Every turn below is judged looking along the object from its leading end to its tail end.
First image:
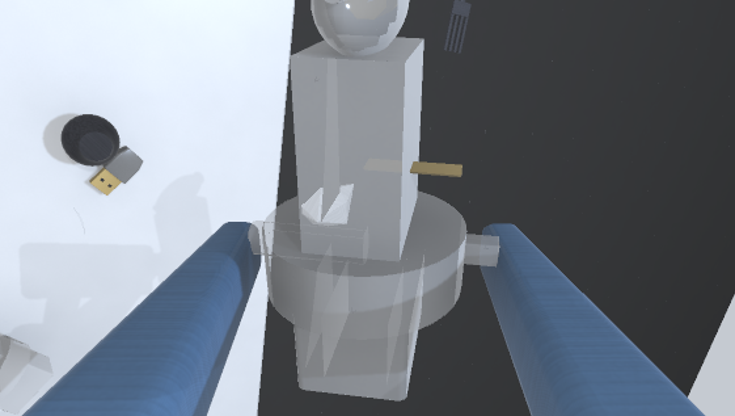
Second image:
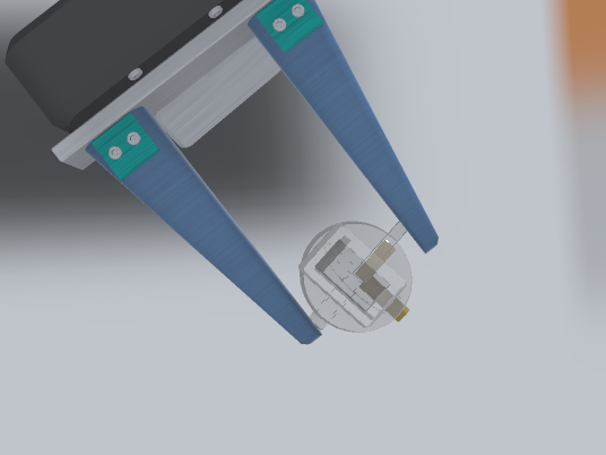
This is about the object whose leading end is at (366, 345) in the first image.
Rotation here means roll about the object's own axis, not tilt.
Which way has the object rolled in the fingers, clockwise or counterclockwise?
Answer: counterclockwise
